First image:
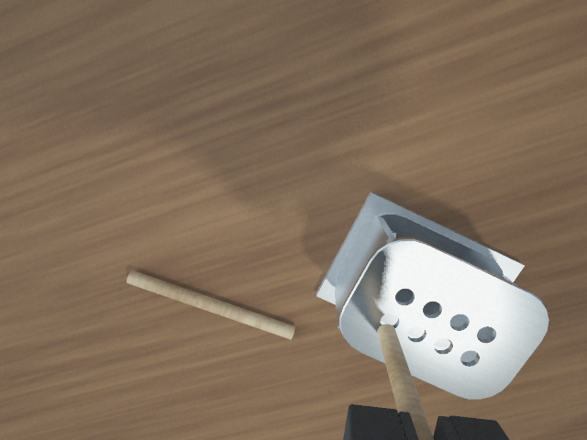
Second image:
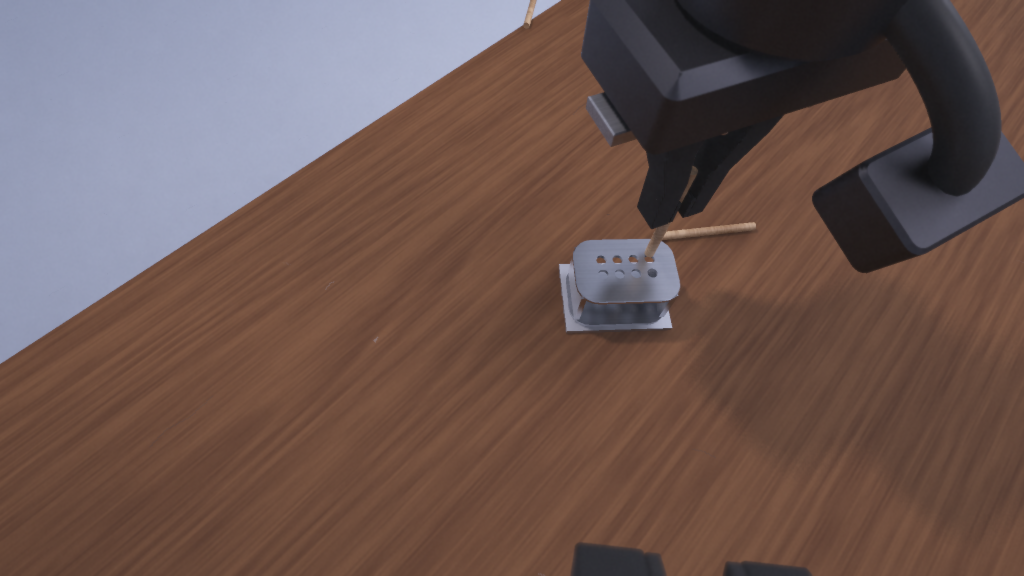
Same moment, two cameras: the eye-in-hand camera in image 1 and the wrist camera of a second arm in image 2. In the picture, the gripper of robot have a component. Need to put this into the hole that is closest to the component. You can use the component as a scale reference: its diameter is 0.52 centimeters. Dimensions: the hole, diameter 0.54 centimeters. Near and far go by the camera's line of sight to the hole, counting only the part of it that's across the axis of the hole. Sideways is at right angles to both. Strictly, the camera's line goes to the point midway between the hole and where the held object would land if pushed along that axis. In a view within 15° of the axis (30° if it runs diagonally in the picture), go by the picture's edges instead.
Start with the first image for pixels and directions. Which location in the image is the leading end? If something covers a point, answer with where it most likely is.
(386, 332)
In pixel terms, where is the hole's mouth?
(389, 321)
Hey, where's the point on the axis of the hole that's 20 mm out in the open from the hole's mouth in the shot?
(404, 365)
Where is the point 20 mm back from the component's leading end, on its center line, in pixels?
(400, 378)
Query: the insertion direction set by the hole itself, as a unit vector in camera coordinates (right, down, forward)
[0.07, -0.26, 0.96]
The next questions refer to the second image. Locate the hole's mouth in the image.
(649, 258)
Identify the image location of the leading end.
(649, 253)
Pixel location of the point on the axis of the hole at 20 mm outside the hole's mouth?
(660, 237)
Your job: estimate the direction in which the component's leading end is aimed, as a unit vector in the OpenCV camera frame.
[-0.05, 0.48, 0.88]
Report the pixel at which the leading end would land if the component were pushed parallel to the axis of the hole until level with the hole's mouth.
(648, 254)
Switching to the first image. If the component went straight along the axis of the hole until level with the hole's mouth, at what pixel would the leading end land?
(385, 329)
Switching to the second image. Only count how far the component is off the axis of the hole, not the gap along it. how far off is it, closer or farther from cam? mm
farther, 2.2 mm
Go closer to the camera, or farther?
Closer.
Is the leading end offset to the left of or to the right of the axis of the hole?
Left
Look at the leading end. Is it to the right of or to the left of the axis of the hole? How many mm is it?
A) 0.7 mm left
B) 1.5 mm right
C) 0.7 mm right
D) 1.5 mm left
D
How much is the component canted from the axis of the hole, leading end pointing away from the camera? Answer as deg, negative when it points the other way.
0
